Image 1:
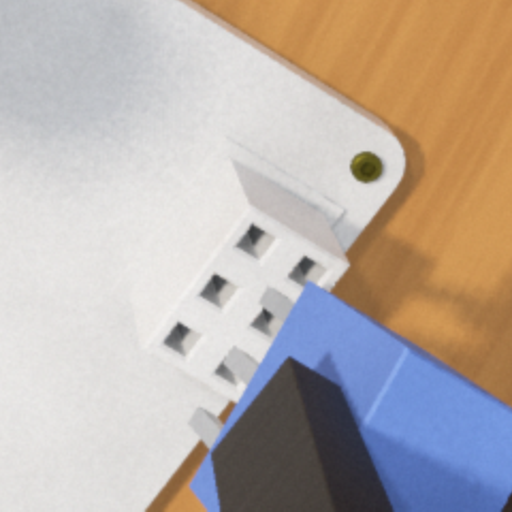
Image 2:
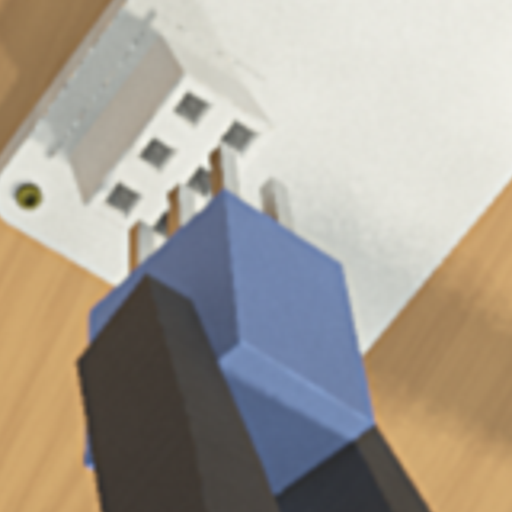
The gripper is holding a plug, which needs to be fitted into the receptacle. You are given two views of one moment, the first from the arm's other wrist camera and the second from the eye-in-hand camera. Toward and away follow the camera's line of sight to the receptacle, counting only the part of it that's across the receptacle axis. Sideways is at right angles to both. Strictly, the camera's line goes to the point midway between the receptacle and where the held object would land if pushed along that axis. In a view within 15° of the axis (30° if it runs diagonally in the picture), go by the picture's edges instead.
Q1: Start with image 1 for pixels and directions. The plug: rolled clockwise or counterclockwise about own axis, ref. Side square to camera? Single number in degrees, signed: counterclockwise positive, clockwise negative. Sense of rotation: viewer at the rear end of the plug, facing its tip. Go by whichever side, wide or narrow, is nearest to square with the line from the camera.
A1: +11
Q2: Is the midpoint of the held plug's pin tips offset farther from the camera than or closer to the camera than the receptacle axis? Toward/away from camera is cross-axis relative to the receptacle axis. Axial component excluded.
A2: farther
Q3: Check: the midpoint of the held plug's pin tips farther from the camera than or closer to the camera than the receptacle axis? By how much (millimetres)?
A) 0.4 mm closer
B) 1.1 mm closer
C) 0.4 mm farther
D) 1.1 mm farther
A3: D
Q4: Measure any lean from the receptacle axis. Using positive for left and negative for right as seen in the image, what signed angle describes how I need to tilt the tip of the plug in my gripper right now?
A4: -14°
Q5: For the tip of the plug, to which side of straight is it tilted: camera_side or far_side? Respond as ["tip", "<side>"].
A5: ["tip", "far_side"]
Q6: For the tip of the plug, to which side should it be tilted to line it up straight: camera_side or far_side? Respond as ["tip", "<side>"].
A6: ["tip", "camera_side"]
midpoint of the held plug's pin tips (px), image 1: (263, 374)
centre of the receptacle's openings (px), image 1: (245, 308)
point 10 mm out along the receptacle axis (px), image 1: (261, 352)
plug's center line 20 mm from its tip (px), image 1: (337, 442)
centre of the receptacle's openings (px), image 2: (179, 168)
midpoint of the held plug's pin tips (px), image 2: (205, 207)
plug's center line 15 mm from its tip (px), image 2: (212, 296)
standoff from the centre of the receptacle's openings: 12.7 mm
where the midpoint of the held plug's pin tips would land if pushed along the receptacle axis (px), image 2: (181, 160)
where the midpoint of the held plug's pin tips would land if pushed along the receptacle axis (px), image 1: (243, 317)
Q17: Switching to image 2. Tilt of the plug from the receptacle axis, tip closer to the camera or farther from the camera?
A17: closer
